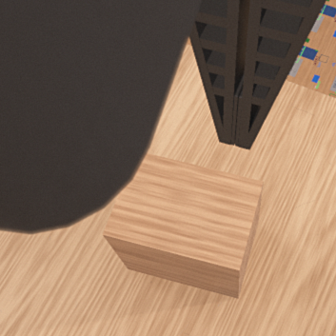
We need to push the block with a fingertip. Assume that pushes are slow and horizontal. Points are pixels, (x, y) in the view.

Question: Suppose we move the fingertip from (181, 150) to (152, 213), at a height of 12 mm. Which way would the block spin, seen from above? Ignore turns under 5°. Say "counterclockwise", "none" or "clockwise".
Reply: counterclockwise
